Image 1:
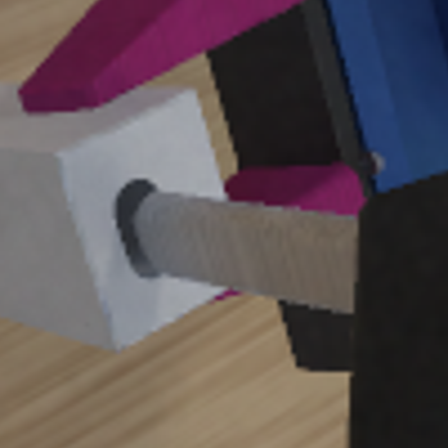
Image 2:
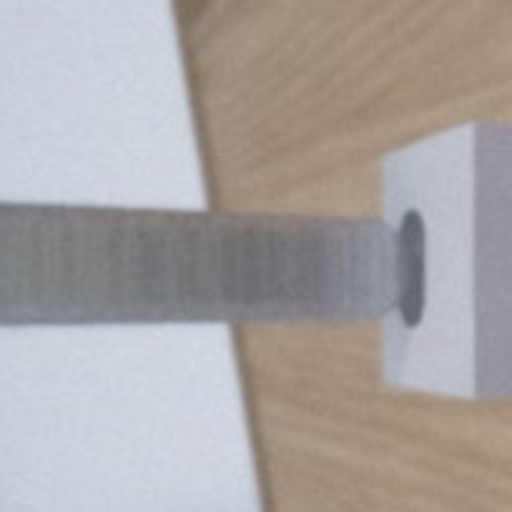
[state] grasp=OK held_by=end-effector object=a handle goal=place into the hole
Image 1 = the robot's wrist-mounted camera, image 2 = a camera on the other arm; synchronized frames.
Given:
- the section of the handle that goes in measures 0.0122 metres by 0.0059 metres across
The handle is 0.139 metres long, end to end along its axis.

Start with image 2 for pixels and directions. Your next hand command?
It's lined up and straight, so guide it straight in.
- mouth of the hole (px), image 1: x=145, y=229
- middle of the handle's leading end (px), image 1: x=146, y=230
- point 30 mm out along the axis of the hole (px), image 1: x=286, y=252
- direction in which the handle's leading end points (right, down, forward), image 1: [-0.67, 0.03, 0.74]
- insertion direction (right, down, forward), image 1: [-0.66, 0.03, 0.75]
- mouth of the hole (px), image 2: x=411, y=268
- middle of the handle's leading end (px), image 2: x=407, y=269
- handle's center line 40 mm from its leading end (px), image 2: x=28, y=264
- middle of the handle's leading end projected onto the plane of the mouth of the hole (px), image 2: x=411, y=269
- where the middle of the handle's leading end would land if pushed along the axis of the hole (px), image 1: x=144, y=230
